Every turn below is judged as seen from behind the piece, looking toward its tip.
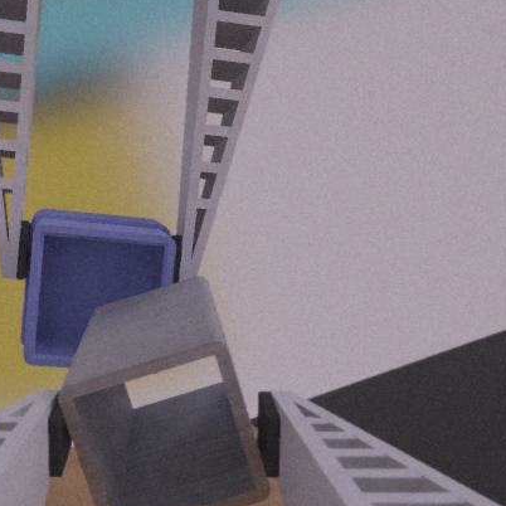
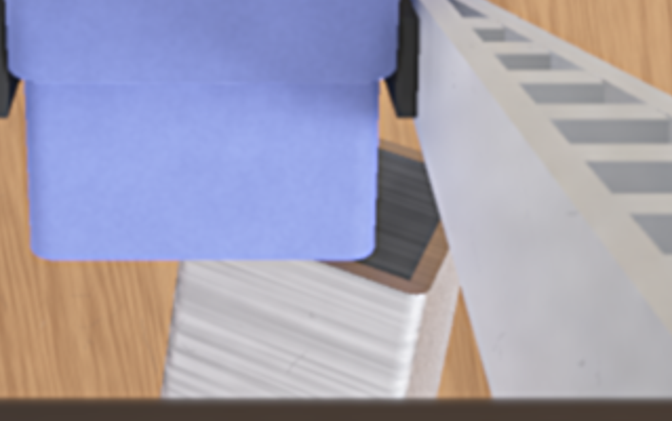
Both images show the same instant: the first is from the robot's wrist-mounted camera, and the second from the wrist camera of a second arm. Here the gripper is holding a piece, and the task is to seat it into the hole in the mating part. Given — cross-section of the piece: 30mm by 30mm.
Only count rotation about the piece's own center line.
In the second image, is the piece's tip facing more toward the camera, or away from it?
Toward
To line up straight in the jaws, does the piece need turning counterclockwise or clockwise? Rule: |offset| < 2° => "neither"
Clockwise
